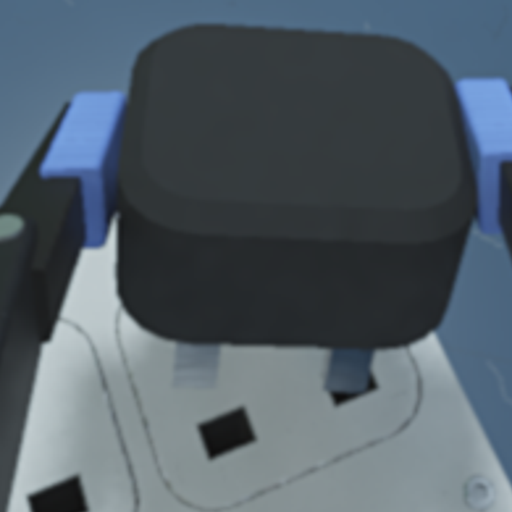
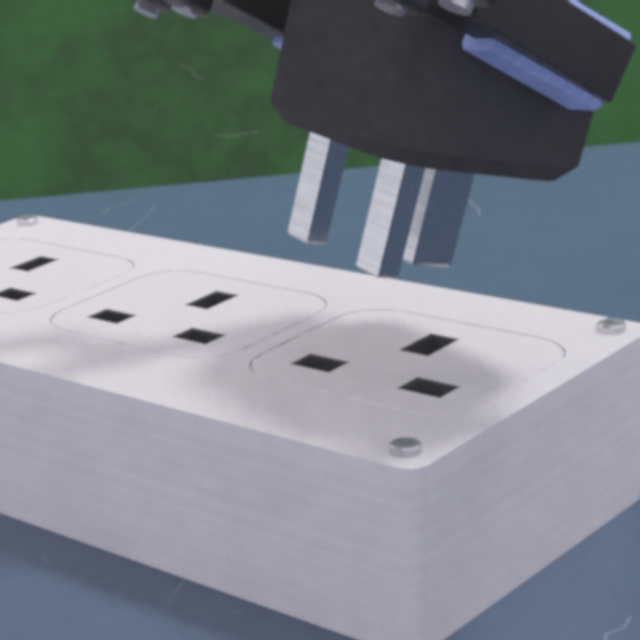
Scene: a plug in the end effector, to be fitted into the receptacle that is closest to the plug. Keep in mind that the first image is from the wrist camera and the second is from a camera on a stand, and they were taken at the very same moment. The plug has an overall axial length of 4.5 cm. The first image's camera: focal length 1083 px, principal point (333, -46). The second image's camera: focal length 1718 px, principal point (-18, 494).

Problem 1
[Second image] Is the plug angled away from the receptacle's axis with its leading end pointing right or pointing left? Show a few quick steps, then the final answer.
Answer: Leading end at (387, 260)
30 mm back along its center line: (431, 80)
If it were straight, that would be at (386, 81)
The difference has a component of 45.7 px right
At about 6.36 px/mm, that's 45.7 / 6.36 = 7.2 mm
Its upper end leans asin(7.2 / 30) = 14° that way, so its leading end points left
=> Left
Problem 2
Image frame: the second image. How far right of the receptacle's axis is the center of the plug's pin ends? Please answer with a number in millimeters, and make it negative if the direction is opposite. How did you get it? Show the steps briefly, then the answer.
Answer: Leading end at (387, 260), receptacle at (404, 357)
Gap along the axis ≈ 17.7 mm
Pushed straight in, it lands at (388, 358)
Its miss has a component of 16.4 px left
Scale that way ≈ 5.94 px/mm
Offset = 16.4 / 5.94 = 2.8 mm
=> -2.8
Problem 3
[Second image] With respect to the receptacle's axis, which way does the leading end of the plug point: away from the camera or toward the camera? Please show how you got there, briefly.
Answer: If it were straight, the plug would be seen about 72° from end-on
It's seen about 80° from end-on
Its upper end leans 80 - 72 = 8° away from the camera, so its leading end points toward the camera
=> Toward
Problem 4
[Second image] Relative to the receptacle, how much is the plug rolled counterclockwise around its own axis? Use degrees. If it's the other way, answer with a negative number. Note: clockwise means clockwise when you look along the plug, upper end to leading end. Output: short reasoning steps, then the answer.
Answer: Across its leading end, its midline runs from (330, 255) to (443, 264)
Matched to the receptacle, that would run from (348, 263) to (424, 257)
So it's rolled about 23° clockwise
=> -23
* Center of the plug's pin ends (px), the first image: (268, 326)
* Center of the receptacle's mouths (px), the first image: (268, 352)
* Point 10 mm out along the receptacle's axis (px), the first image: (272, 329)
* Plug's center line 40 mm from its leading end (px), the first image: (297, 135)
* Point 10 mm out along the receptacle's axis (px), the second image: (404, 302)
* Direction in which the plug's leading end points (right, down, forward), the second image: [-0.16, 0.93, 0.34]
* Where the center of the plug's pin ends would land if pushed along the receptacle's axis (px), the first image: (261, 367)
